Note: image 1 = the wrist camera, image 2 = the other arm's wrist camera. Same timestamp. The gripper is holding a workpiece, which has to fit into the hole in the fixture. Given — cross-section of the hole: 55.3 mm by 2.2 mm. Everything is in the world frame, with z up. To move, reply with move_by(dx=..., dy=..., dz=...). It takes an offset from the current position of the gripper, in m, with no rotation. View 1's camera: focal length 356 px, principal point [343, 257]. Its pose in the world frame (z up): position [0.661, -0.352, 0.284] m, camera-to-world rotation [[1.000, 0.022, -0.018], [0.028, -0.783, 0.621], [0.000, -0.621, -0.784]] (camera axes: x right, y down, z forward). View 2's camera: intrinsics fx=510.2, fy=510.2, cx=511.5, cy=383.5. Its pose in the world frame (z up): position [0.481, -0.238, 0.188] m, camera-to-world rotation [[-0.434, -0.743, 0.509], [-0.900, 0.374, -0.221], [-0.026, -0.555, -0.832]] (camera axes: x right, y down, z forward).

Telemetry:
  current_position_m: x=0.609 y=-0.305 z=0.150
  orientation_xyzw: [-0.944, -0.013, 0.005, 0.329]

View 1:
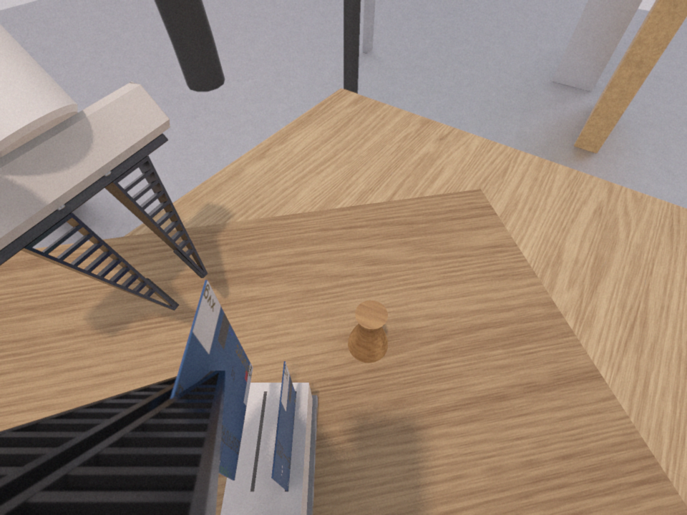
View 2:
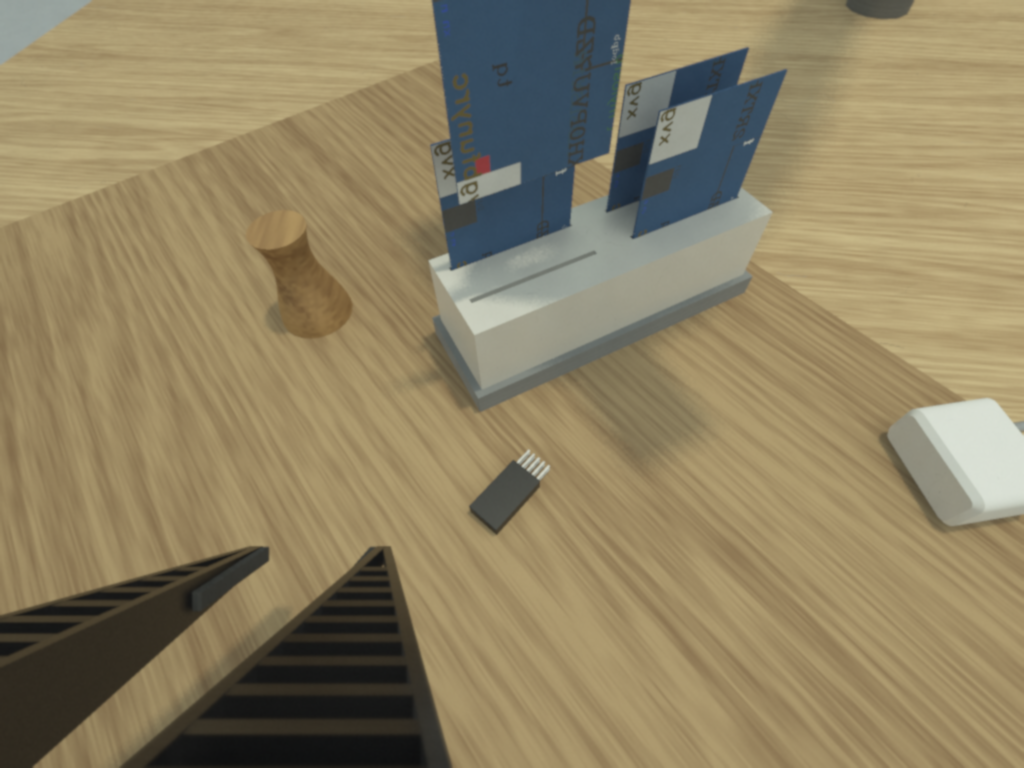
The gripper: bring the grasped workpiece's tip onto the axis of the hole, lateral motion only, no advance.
move_by(dx=0.000, dy=0.000, dz=0.000)
